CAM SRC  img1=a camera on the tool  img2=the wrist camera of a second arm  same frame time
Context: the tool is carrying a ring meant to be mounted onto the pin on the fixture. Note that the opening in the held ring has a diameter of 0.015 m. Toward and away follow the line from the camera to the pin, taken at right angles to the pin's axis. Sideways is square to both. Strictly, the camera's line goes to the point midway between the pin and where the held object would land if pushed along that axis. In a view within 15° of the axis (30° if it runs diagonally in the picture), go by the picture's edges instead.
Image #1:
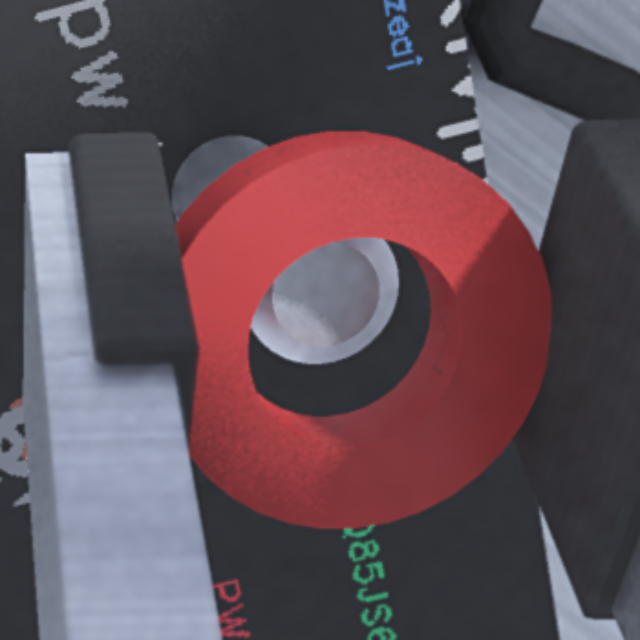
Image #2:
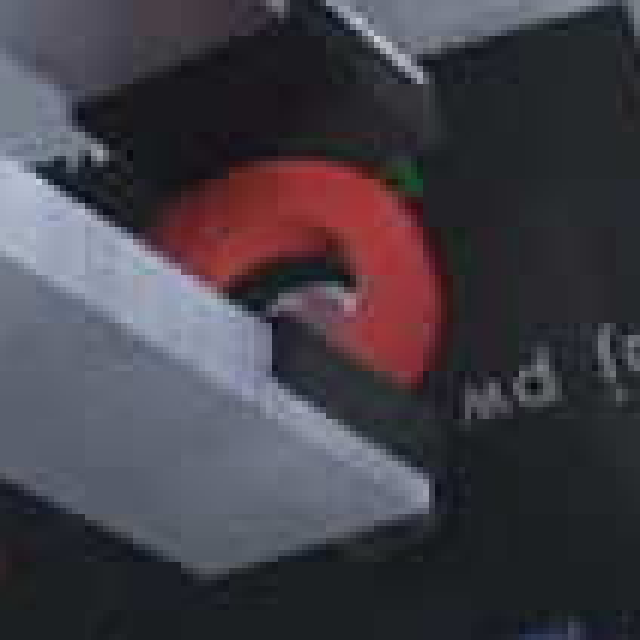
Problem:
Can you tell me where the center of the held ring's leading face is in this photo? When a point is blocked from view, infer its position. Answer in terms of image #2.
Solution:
(288, 324)
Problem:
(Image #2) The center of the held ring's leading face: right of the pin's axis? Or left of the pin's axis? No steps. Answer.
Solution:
Left
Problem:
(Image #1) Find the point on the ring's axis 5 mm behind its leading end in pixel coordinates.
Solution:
(348, 337)
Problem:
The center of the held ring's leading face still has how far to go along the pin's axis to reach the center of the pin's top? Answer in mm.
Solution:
1.2 mm
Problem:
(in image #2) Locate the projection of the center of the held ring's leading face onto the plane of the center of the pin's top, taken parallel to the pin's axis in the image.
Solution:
(291, 330)
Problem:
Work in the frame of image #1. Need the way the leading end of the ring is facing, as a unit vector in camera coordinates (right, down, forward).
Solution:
[-0.04, -0.31, 0.95]
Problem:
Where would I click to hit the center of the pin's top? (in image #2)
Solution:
(308, 328)
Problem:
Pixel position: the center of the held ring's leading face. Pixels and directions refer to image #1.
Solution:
(329, 319)
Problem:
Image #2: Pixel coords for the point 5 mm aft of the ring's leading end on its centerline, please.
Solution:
(276, 299)
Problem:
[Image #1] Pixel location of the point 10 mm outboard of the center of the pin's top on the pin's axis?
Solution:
(359, 330)
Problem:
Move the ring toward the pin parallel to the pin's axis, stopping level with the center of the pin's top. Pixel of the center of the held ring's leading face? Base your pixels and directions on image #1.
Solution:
(325, 315)
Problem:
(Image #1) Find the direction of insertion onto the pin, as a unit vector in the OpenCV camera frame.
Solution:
[0.00, -0.30, 0.95]
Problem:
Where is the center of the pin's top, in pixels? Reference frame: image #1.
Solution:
(326, 294)
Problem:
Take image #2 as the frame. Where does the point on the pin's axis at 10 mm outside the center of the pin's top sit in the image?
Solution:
(285, 274)
